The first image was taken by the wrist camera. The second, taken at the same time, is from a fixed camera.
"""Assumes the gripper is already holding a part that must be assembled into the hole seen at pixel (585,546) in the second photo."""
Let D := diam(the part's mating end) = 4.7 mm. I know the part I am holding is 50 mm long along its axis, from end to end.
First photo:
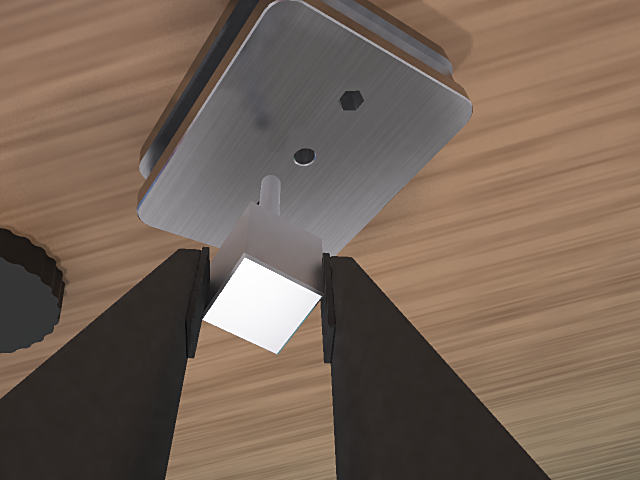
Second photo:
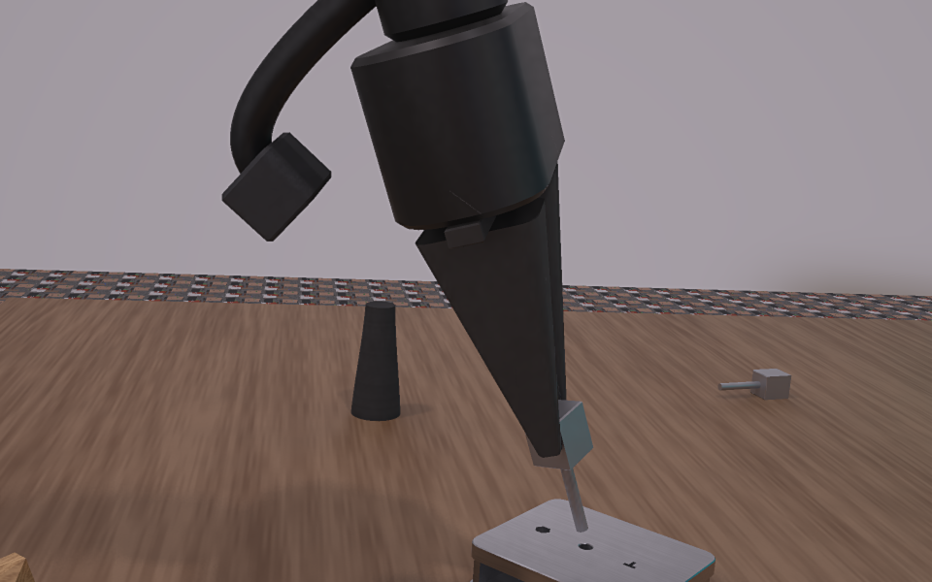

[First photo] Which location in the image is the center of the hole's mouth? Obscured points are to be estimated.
(304, 157)
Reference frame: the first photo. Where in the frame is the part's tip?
(271, 183)
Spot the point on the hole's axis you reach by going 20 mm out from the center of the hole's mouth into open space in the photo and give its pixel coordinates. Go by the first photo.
(315, 211)
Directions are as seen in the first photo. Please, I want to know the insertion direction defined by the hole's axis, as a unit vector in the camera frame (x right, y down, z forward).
[-0.15, -0.74, 0.65]
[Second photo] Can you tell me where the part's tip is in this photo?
(582, 528)
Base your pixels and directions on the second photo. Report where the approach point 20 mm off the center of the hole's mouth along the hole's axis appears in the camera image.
(590, 498)
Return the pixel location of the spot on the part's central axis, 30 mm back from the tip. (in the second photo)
(564, 458)
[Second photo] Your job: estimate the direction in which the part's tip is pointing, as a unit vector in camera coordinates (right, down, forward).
[0.25, 0.92, 0.30]
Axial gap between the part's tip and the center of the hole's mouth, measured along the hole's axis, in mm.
11.7 mm
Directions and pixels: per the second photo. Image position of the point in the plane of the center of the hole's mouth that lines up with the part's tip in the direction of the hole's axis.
(579, 557)
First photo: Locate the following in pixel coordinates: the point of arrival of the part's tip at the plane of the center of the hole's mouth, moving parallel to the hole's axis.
(266, 152)
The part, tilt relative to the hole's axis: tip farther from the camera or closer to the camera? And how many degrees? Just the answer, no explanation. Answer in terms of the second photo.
farther, 8°
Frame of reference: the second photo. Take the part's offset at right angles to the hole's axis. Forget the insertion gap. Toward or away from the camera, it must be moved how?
Away from the camera
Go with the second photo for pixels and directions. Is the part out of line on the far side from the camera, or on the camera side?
On the camera side, 10.0 mm.
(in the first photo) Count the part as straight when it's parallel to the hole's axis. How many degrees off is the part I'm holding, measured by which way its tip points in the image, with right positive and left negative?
5°
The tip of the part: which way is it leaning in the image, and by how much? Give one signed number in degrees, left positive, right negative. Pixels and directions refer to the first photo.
-5°
